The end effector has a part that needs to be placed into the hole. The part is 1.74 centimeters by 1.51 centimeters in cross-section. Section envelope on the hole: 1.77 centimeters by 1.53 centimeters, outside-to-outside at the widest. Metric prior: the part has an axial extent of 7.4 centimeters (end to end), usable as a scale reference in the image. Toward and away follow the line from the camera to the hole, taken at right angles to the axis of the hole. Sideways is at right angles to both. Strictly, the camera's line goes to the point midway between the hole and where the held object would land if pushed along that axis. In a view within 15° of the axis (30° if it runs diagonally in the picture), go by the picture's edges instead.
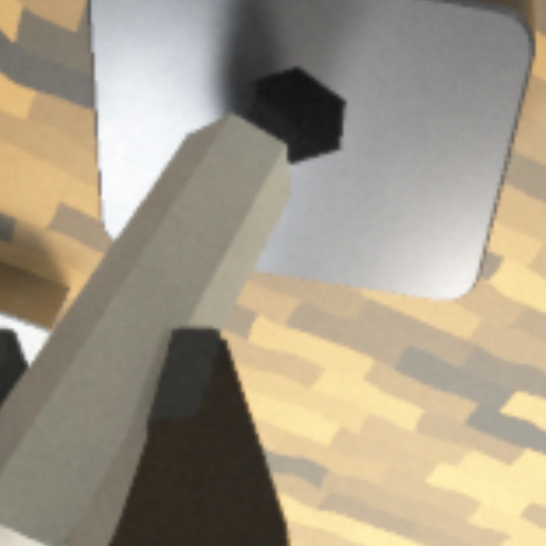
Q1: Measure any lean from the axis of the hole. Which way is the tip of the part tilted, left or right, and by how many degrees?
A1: Right, 8 degrees

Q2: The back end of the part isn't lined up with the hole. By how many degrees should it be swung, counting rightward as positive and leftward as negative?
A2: +8°

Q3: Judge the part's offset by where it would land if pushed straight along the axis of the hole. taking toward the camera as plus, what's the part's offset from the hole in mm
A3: -5 mm

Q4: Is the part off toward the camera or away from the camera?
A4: away from the camera

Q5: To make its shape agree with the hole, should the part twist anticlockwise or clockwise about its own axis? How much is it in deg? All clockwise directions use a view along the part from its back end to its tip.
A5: Clockwise, 10 degrees

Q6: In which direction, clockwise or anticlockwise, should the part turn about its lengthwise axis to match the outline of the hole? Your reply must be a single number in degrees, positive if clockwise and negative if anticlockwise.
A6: 10

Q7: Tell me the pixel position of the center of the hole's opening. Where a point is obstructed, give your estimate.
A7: [293, 117]

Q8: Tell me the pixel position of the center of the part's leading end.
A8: [241, 162]

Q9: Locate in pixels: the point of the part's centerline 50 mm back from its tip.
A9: [102, 397]

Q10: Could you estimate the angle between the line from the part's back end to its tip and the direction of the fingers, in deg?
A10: 10 degrees

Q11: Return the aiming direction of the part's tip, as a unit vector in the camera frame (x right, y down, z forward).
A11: [0.18, -0.66, 0.73]

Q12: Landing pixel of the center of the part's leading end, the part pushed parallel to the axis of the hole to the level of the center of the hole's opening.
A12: [250, 134]
